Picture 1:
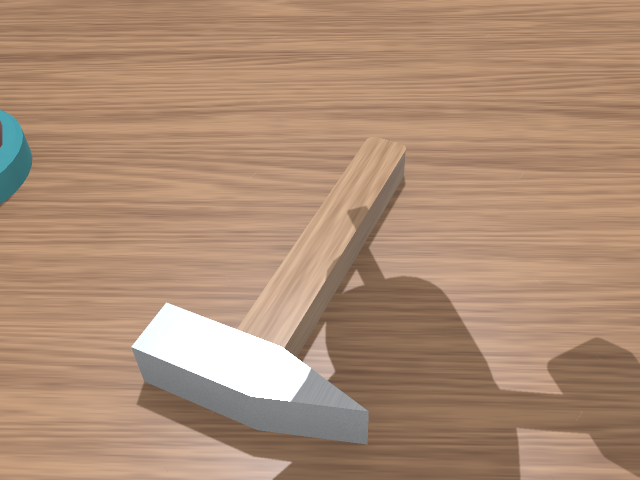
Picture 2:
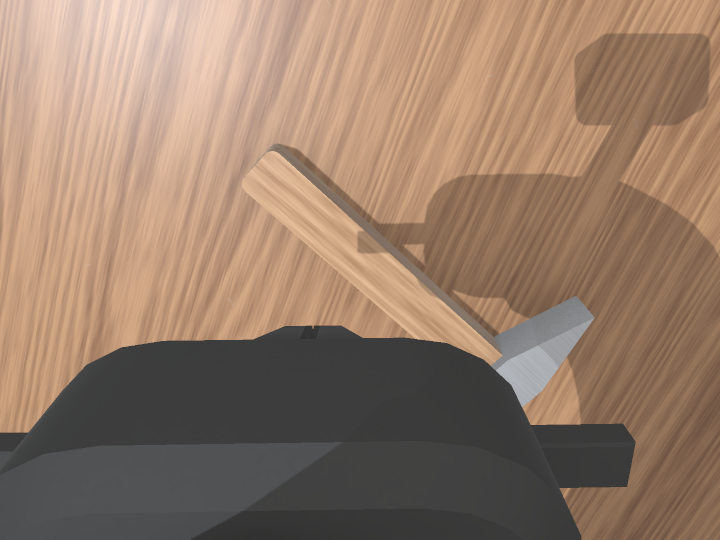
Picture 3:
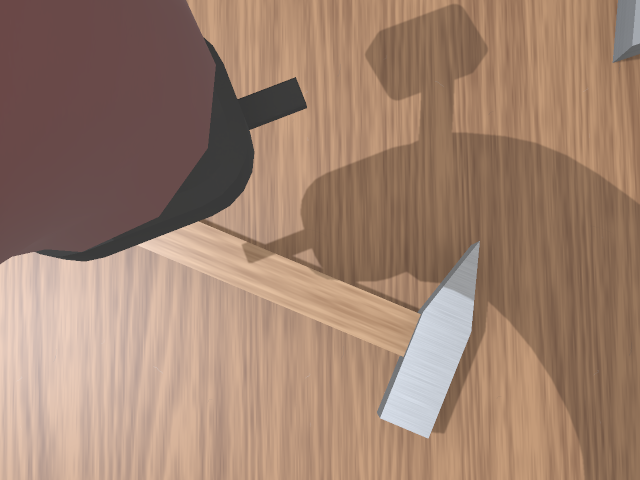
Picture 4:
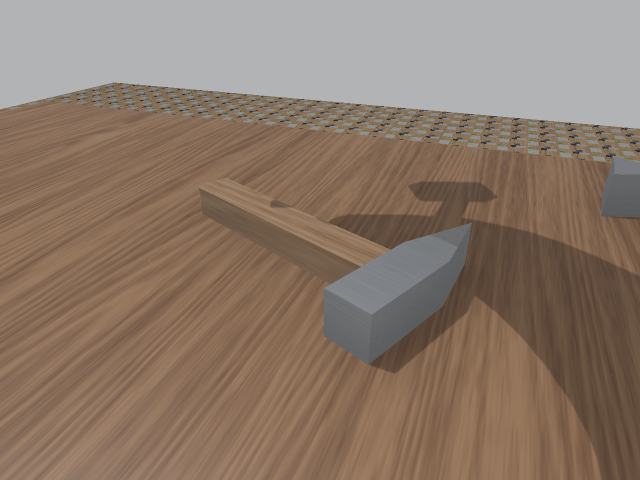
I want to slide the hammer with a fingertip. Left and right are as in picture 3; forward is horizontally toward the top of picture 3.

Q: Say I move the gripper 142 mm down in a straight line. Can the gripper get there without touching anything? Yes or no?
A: No
